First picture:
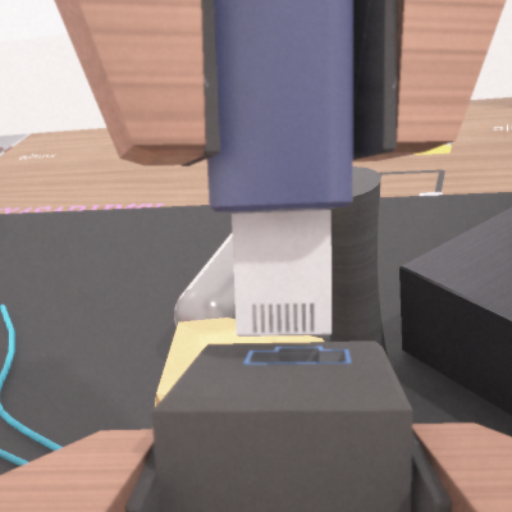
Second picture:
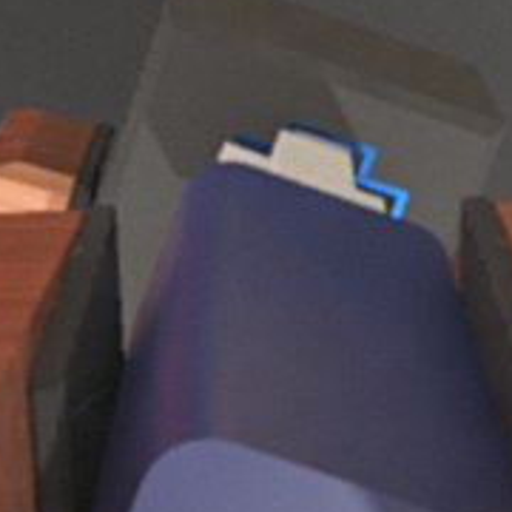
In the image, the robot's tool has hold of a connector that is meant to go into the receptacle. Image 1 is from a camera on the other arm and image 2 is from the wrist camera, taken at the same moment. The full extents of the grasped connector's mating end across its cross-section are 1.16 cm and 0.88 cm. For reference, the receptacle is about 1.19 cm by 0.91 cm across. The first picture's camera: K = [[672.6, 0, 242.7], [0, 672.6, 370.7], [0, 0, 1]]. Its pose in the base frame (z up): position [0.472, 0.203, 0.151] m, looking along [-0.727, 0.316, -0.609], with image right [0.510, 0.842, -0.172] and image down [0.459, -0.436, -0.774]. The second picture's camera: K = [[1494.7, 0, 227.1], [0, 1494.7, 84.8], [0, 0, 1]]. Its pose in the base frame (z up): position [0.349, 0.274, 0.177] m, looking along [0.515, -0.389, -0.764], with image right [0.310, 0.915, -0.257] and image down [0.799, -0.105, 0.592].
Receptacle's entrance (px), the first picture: x=297, y=356
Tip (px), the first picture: x=285, y=331
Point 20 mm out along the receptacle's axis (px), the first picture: x=294, y=192
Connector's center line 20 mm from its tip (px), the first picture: x=281, y=166
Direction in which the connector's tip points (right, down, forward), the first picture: [0.04, 0.97, 0.23]
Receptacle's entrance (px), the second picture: x=303, y=213
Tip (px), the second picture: x=287, y=212
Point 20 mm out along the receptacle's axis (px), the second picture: x=309, y=329
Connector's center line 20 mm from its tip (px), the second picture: x=290, y=333
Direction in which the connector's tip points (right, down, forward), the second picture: [0.03, -0.26, 0.97]
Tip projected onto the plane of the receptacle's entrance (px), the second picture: x=286, y=197
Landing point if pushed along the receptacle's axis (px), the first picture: x=285, y=355
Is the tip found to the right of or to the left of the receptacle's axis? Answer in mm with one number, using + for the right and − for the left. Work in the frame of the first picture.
-1.5
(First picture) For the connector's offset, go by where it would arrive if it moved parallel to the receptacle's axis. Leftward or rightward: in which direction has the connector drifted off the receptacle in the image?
Leftward
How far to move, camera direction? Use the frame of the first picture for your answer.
0.8 mm toward the camera.
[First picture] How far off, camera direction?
0.8 mm too far from the camera.
